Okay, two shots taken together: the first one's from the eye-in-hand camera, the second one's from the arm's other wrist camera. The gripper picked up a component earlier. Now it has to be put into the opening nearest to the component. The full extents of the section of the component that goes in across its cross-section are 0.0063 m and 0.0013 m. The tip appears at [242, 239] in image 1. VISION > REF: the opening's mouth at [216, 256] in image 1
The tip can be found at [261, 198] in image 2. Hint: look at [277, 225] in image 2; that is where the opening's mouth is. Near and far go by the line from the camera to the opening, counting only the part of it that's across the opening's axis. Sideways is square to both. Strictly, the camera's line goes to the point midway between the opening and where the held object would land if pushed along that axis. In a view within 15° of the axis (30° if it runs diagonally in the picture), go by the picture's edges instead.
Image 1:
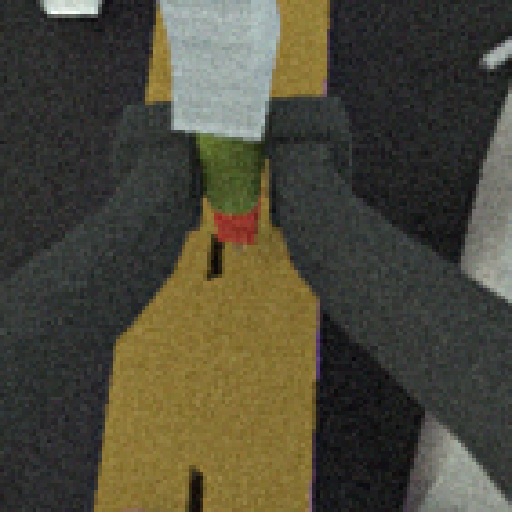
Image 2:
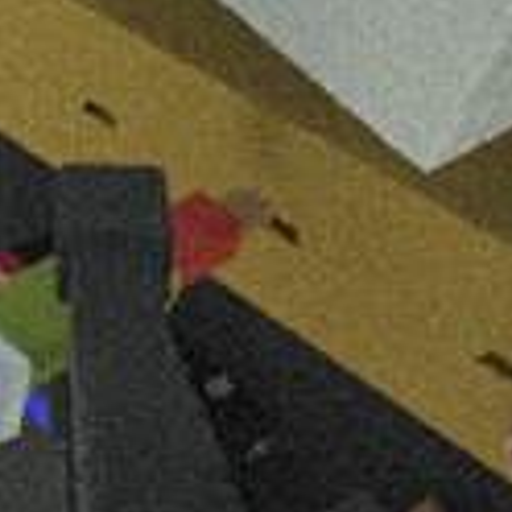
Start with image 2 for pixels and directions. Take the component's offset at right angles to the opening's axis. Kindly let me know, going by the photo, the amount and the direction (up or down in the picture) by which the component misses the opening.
Up, 3.9 mm
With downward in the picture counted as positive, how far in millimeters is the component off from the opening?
-3.9 mm
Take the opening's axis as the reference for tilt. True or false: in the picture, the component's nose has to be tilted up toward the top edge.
False
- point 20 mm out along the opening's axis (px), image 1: [212, 198]
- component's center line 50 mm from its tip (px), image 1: [227, 68]
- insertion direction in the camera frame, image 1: [0.03, 0.52, 0.85]
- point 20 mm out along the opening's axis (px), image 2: [174, 279]
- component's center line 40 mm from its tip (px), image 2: [36, 322]
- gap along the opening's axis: 0.19 cm
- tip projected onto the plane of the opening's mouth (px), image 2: [269, 194]
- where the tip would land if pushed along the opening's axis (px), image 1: [242, 244]
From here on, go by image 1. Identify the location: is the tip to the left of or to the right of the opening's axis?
right
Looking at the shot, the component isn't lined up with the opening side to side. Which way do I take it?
Left
